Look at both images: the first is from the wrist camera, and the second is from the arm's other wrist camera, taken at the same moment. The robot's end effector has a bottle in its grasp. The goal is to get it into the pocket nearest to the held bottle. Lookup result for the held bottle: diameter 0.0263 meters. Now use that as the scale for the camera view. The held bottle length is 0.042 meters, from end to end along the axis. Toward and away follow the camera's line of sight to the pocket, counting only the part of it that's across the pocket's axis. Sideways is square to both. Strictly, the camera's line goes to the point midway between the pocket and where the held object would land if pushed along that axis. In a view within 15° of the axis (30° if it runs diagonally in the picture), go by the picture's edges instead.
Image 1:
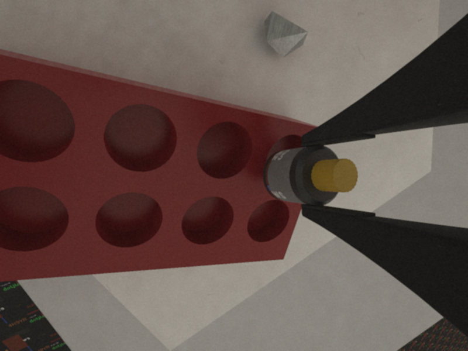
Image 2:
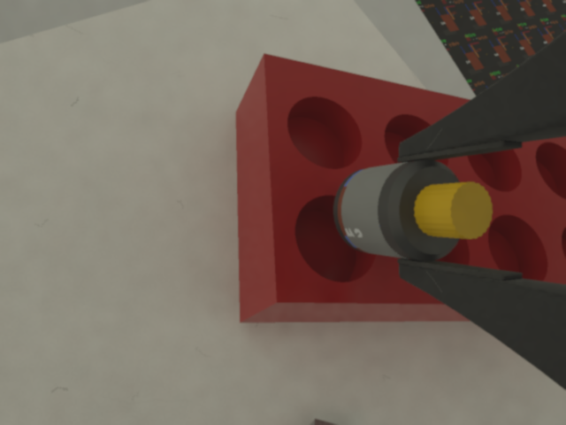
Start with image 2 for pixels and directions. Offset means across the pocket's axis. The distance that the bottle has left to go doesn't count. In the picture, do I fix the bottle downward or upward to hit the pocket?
Fix it downward in the picture.
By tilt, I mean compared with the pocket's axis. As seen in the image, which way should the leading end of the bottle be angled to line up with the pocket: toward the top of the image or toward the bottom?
bottom
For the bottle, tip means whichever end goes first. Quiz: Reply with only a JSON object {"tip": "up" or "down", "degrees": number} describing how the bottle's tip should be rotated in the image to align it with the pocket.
{"tip": "down", "degrees": 19.5}
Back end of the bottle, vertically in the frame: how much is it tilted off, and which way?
19.5°, down
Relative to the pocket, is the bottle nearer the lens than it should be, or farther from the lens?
Farther
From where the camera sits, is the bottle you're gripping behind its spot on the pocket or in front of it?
Behind
